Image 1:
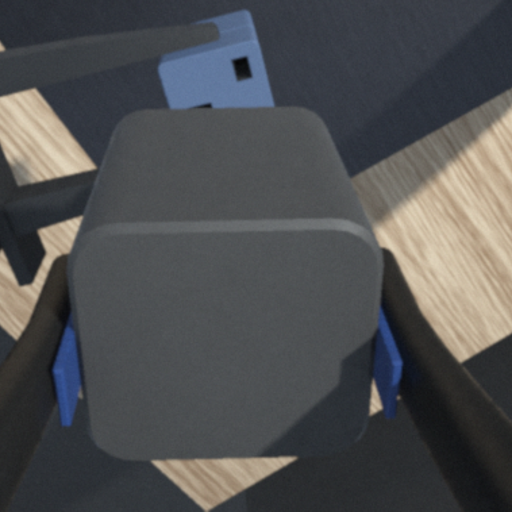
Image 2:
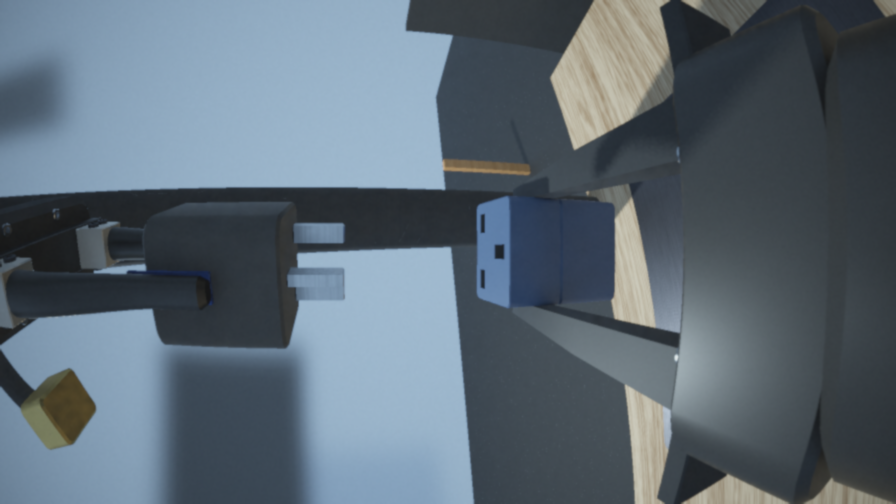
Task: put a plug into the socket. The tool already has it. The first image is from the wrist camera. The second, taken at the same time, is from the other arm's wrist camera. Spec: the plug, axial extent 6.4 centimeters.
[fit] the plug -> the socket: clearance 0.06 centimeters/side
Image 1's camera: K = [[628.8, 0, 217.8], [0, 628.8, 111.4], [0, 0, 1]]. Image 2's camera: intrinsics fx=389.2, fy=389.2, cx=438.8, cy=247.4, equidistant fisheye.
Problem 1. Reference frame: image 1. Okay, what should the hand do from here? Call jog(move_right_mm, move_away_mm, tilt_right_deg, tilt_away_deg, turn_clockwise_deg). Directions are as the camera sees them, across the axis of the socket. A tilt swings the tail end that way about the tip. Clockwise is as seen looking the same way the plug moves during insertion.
jog(1.2, 6.2, 0, 0, -14)
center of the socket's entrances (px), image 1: (221, 107)
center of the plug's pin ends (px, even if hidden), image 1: (219, 163)
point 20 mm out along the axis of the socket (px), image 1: (223, 131)
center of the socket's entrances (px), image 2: (491, 251)
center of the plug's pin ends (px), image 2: (344, 270)
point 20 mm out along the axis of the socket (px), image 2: (439, 251)
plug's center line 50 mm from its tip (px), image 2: (206, 269)
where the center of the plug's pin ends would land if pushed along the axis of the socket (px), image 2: (491, 268)
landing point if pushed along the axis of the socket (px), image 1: (217, 89)
